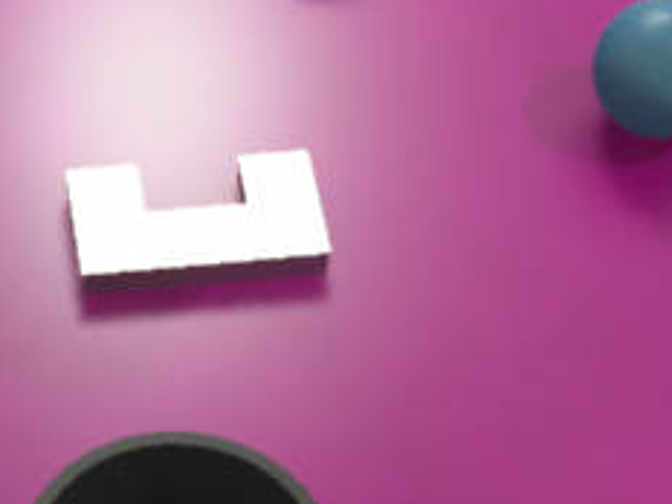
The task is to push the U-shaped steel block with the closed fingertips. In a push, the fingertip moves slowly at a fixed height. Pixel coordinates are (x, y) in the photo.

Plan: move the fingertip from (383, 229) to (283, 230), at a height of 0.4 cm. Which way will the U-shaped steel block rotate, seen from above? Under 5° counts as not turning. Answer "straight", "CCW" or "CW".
straight
